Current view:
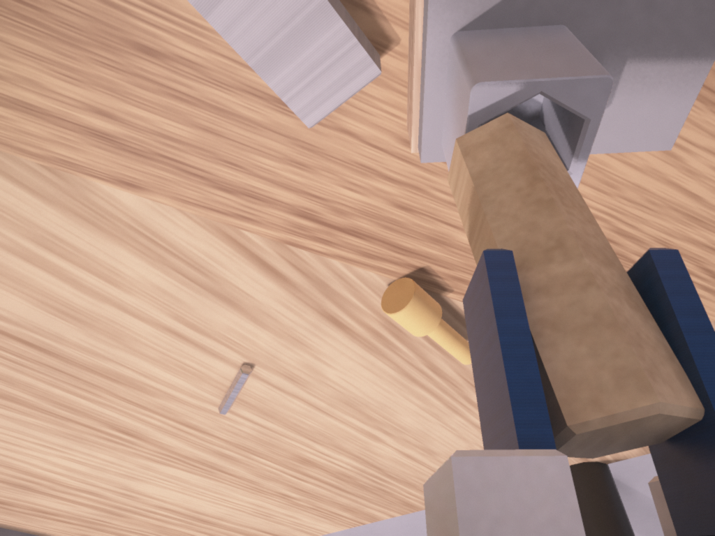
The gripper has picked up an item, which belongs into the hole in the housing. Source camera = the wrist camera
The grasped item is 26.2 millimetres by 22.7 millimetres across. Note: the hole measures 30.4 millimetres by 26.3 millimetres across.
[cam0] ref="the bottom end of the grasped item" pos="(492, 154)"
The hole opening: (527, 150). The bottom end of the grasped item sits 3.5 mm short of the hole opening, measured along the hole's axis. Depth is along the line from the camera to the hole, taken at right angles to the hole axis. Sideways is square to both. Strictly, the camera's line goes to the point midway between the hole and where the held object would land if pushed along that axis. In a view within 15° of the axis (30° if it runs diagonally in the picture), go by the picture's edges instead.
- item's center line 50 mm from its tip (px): (567, 318)
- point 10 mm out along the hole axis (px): (538, 172)
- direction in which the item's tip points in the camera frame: [-0.11, -0.79, 0.60]
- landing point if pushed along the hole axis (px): (490, 146)
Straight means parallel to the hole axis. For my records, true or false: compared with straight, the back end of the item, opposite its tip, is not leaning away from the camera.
False
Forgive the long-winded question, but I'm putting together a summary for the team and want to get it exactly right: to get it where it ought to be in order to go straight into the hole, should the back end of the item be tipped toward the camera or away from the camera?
Toward
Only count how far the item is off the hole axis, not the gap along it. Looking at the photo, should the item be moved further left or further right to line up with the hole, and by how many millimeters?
Further right, 8.1 mm
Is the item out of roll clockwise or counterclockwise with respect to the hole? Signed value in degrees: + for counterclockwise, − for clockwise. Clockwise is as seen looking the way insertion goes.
-3
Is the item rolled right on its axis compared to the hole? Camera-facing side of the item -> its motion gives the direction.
yes
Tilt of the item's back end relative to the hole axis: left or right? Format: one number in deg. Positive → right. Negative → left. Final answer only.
2
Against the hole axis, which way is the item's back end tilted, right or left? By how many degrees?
right, 2 degrees
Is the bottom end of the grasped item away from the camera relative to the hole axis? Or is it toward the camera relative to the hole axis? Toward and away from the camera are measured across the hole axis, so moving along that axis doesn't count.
toward
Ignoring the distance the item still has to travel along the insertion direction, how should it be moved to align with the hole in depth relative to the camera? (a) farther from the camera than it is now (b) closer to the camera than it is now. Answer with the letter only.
a
